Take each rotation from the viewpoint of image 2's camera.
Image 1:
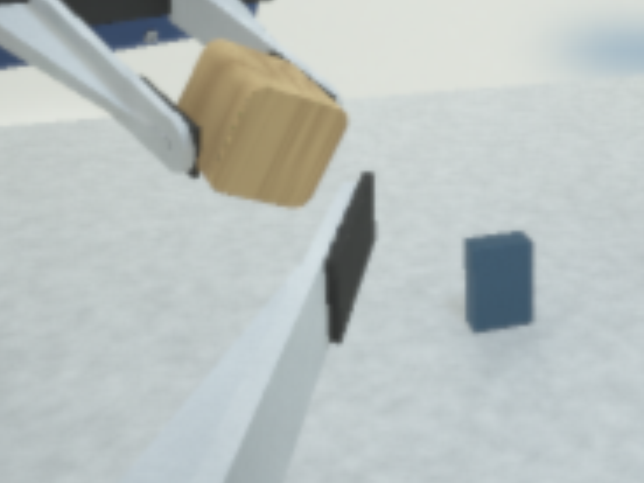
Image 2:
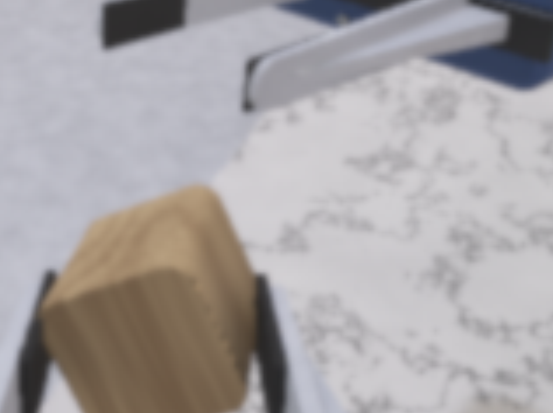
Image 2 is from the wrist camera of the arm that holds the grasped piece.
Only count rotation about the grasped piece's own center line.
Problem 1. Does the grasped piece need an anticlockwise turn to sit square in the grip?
no

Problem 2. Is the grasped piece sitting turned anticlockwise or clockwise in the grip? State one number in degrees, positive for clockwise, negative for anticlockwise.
-25
